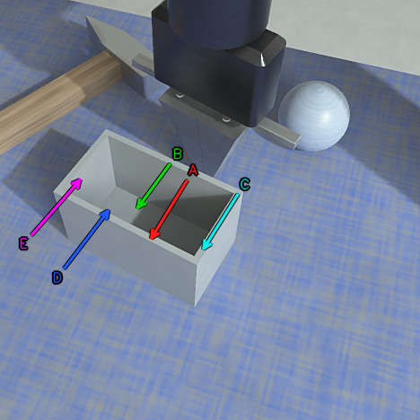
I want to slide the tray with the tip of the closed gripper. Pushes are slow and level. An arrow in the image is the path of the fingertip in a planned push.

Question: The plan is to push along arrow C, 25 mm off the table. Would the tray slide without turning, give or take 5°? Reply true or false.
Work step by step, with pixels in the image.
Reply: The push goes from (237, 194) to (203, 248).
In the image, it goes mostly down.
The center of mass is at (150, 221).
The push's line passes right of the center of mass.
Pushing down, right of the center of mass, turns it clockwise.
Answer: false
